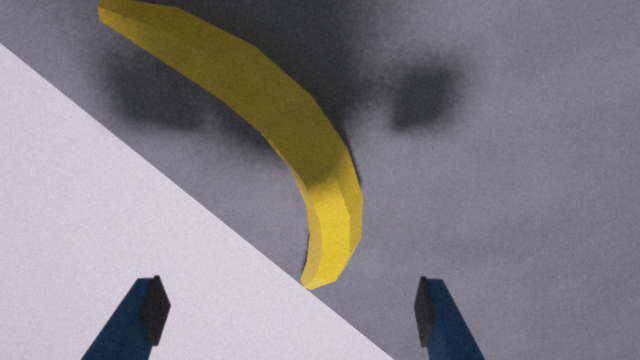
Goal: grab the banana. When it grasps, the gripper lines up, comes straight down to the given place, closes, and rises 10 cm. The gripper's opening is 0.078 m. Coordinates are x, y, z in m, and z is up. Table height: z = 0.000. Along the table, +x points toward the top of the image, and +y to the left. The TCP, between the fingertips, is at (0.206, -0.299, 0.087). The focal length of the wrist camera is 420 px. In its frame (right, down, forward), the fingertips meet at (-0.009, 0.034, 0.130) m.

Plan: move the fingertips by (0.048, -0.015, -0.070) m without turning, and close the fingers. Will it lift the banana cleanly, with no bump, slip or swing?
No.

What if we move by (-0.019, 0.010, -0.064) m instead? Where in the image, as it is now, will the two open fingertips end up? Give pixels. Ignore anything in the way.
(194, 197) and (365, 197)

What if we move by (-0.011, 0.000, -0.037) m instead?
(199, 228) and (396, 228)
